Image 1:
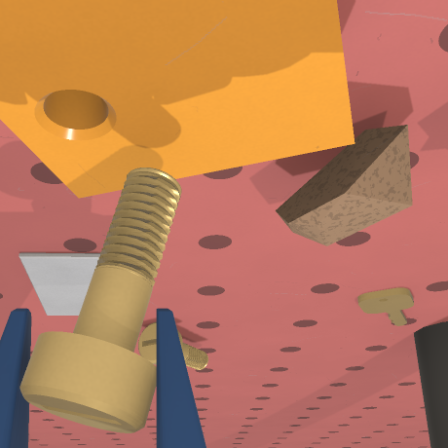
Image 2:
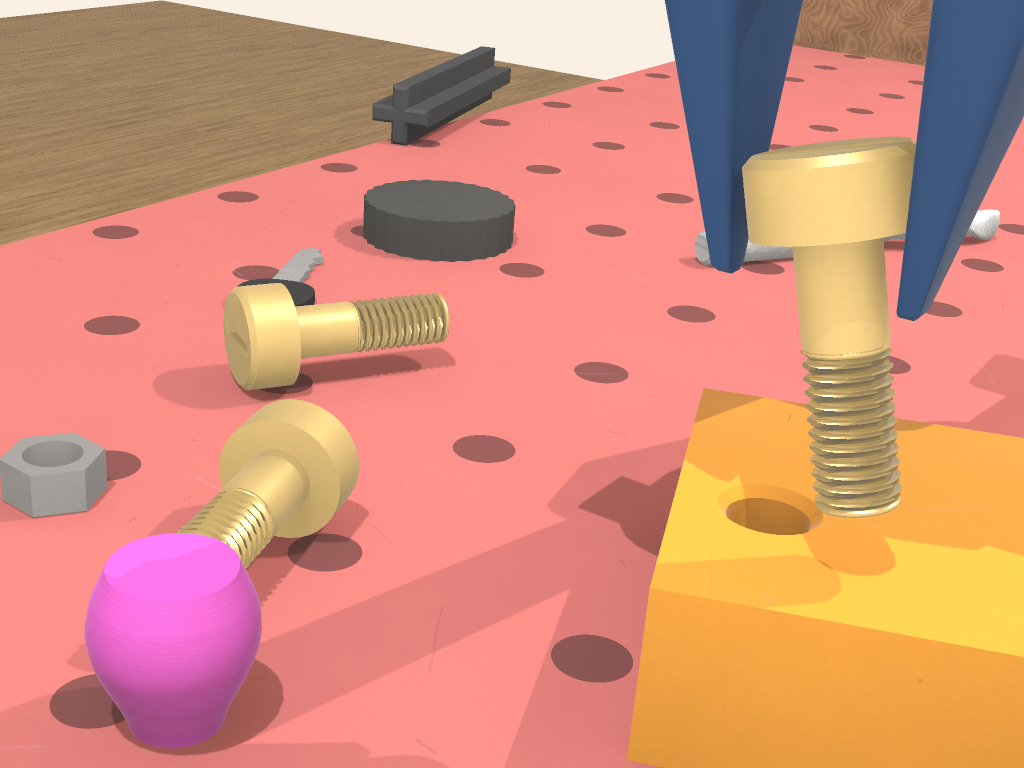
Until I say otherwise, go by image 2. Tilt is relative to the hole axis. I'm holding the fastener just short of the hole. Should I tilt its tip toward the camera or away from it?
Away from the camera.
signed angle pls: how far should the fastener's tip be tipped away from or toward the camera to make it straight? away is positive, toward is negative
+6°
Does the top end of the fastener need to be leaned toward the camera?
Yes
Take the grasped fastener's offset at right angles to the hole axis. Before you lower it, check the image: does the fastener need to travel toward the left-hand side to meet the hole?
Yes
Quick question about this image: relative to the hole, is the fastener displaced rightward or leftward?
It's displaced rightward.
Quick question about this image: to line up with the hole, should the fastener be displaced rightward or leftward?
It should be displaced leftward.
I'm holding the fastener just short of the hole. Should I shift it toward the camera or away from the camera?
I should shift it away from the camera.
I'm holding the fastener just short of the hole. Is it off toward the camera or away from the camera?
It's off toward the camera.
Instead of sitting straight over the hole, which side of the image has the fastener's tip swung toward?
Right
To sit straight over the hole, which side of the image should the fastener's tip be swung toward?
Left
